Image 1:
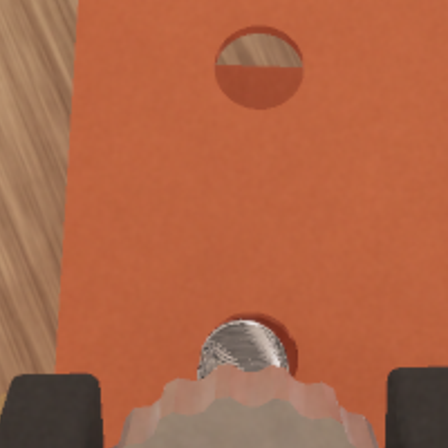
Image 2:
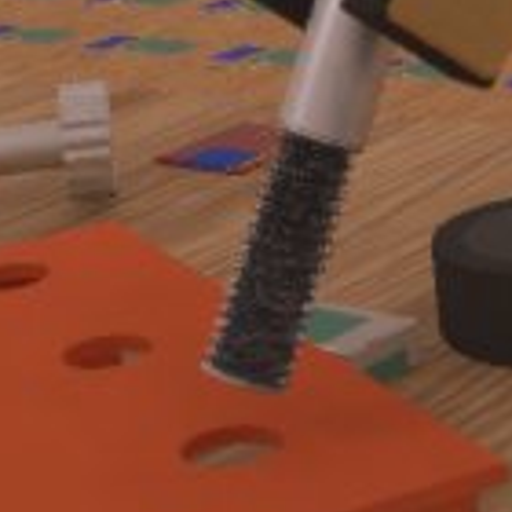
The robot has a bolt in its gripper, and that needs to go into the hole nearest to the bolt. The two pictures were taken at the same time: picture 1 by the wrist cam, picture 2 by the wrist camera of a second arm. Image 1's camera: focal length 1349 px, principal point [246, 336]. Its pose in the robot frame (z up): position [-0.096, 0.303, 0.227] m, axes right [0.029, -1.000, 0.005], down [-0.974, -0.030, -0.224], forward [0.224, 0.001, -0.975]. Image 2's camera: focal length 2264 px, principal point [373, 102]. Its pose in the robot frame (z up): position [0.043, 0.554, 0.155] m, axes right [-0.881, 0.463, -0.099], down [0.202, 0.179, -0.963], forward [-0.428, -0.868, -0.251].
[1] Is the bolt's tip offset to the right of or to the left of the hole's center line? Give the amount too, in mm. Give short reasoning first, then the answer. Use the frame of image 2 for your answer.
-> Tip at [244, 381], hole at [231, 445]
Gap along the axis ≈ 8.5 mm
Pushed straight in, it lands at [251, 443]
Its miss has a component of 20.0 px to the right
Scale that way ≈ 7.84 px/mm
Offset = 20.0 / 7.84 = 2.6 mm
Answer: right, 2.6 mm

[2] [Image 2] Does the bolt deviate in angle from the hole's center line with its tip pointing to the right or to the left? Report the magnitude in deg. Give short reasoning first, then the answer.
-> Tip at [244, 381]
30 mm back along its center line: [314, 156]
If it were straight, that would be at [216, 155]
The difference has a component of 98.3 px to the right
At about 8.0 px/mm, that's 98.3 / 8.0 = 12.3 mm
Its upper end leans asin(12.3 / 30) = 24° that way, so its tip points to the left
Answer: left, 24°

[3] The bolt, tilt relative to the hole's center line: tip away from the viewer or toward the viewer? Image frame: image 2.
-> toward
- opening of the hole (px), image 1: [250, 358]
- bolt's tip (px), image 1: [243, 361]
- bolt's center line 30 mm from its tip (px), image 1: [244, 429]
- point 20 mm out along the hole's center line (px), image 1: [252, 325]
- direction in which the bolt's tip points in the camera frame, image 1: [-0.01, -0.24, 0.97]
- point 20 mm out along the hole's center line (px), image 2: [213, 298]
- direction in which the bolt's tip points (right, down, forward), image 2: [-0.30, 0.95, 0.02]
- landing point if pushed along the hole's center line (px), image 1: [242, 374]

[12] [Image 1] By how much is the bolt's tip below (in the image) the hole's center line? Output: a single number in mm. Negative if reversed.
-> +2.3

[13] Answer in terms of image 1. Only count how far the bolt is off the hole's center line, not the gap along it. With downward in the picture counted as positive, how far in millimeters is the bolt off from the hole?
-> +2.3 mm
